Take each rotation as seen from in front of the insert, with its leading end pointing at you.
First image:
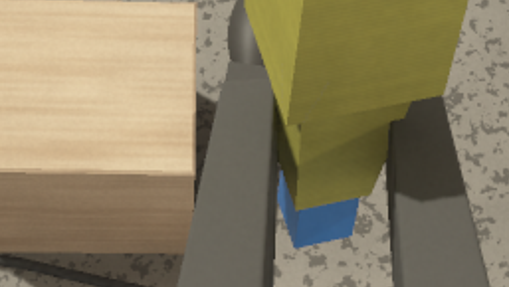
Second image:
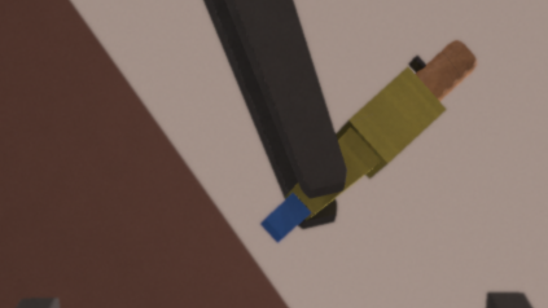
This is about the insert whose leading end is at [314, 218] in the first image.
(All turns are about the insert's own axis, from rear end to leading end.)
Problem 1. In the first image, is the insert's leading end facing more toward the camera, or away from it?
Away
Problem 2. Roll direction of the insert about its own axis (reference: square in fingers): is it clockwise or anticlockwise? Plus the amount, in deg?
Clockwise, 17°
